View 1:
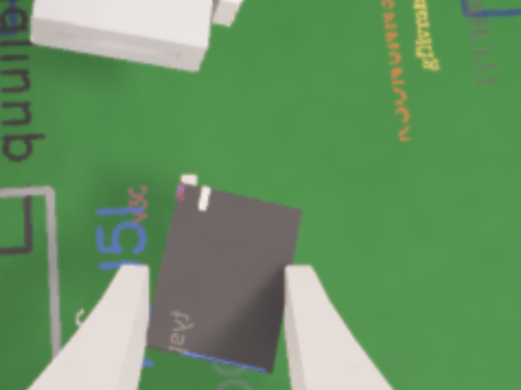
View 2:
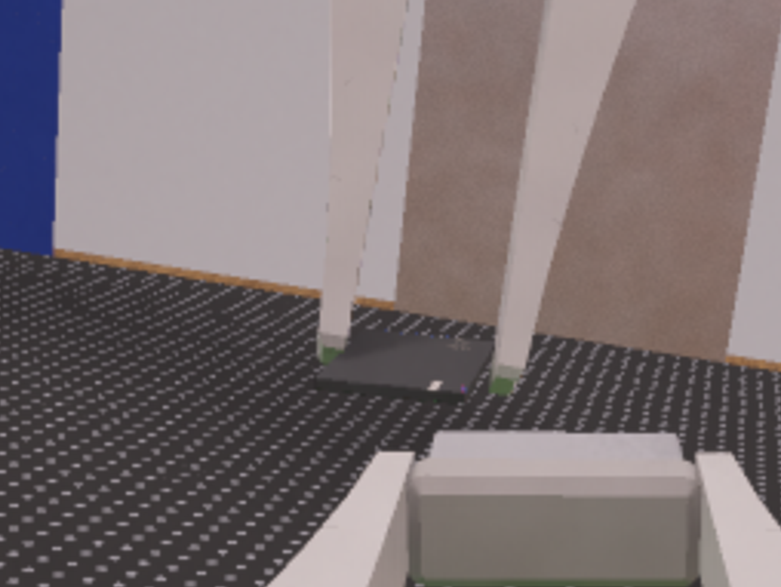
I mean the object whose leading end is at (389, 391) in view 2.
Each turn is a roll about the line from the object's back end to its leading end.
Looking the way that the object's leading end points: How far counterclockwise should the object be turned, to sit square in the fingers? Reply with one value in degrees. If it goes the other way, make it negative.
+8
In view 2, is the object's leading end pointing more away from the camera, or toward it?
toward
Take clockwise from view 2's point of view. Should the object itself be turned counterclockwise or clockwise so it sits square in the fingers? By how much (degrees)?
clockwise, 8°
